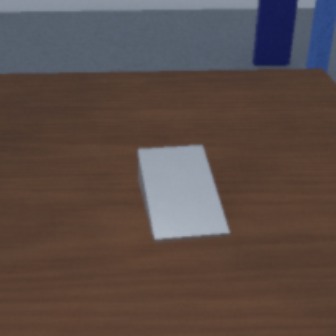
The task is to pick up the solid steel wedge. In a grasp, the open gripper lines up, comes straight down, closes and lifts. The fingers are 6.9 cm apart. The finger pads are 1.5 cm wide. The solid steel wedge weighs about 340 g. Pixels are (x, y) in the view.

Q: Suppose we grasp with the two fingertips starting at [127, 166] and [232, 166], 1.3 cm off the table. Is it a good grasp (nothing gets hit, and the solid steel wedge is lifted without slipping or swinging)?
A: Yes
